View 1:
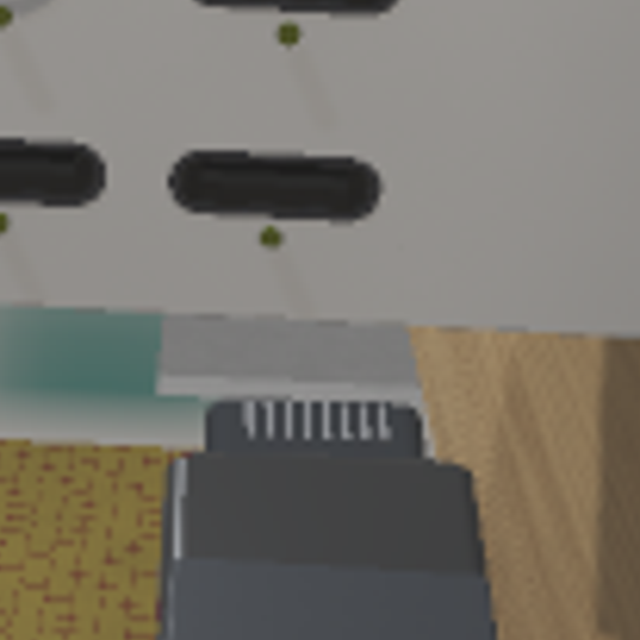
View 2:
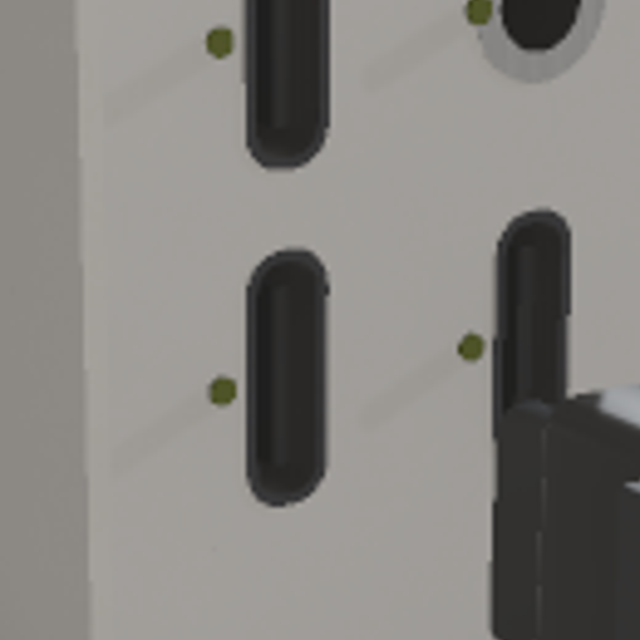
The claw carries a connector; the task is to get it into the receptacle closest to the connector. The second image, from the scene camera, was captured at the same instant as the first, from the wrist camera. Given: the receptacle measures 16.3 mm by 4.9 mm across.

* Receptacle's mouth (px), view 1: x=275, y=186
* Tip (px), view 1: x=313, y=421
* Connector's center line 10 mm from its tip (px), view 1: x=318, y=528
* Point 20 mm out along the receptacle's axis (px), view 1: x=274, y=348
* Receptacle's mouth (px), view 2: x=287, y=379
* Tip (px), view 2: x=518, y=522
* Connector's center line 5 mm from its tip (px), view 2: x=566, y=545
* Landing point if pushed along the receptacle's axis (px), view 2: x=284, y=420
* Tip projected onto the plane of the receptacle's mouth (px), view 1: x=308, y=190

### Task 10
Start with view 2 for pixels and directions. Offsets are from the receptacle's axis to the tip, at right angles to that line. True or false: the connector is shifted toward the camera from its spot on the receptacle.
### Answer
False

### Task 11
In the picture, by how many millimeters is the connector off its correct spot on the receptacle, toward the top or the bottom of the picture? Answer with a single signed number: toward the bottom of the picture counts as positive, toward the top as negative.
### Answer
+2.7 mm

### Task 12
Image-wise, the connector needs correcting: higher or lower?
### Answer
Higher

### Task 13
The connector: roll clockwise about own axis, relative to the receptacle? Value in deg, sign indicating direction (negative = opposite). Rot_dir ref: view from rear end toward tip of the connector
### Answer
0

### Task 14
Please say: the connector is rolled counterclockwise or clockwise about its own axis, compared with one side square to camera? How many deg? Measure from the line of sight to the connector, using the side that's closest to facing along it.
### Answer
30 degrees counterclockwise

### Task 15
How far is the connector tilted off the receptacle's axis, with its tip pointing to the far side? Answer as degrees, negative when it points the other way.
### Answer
-1
